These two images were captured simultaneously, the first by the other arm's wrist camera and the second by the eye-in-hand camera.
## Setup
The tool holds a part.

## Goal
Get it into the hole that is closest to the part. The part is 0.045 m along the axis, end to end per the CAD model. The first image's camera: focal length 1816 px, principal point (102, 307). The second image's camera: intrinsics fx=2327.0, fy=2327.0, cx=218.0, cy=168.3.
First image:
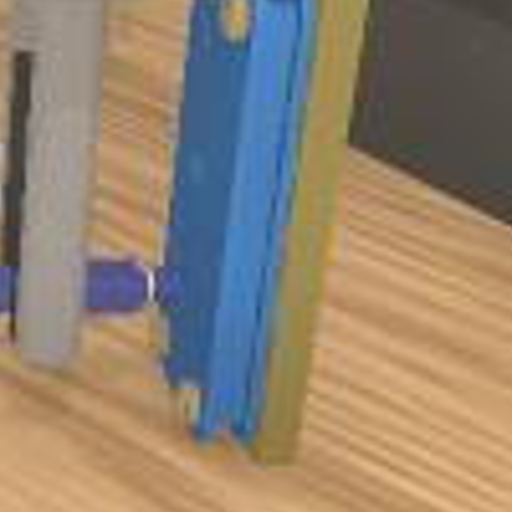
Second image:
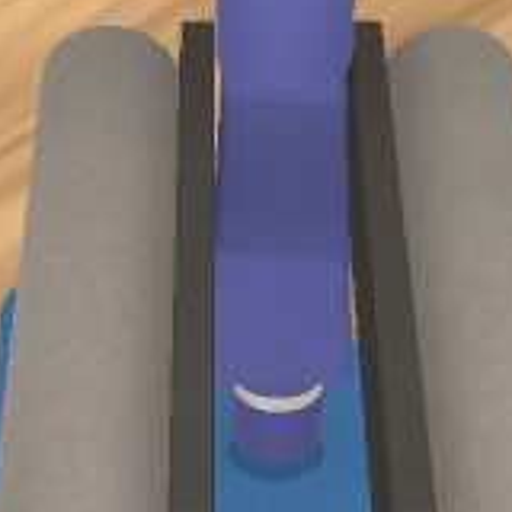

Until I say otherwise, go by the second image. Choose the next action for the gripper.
It's lined up and straight, so slide it straight in.
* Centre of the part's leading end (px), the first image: (177, 285)
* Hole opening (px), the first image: (183, 284)
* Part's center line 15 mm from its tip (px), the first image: (79, 287)
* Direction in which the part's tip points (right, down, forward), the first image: [0.98, -0.03, 0.21]
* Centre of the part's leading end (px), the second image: (276, 435)
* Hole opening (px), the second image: (276, 447)
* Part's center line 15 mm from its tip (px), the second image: (280, 236)
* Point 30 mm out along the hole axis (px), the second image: (284, 24)
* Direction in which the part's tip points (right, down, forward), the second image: [0.00, 0.82, 0.57]
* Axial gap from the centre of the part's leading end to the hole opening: 1.0 mm
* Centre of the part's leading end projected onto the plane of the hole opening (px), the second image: (276, 447)
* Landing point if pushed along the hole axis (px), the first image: (183, 284)

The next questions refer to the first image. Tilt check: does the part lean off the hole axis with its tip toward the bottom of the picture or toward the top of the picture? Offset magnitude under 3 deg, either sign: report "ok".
ok
